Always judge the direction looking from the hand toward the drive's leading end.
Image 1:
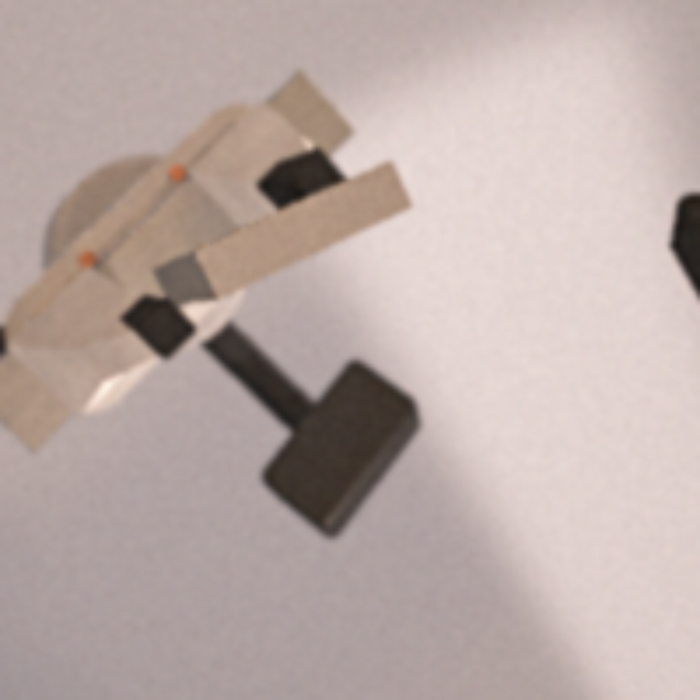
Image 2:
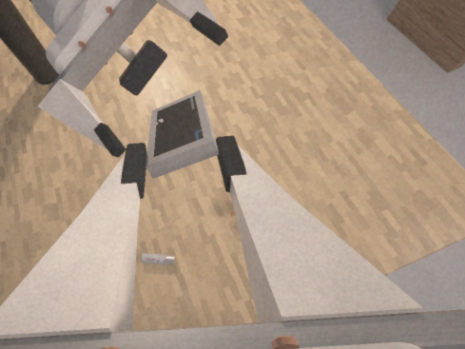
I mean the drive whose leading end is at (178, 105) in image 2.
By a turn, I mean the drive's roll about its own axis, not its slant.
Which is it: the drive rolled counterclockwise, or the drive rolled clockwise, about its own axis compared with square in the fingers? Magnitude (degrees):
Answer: 20° counterclockwise
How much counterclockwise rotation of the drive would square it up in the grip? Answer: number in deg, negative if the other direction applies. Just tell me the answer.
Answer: -20
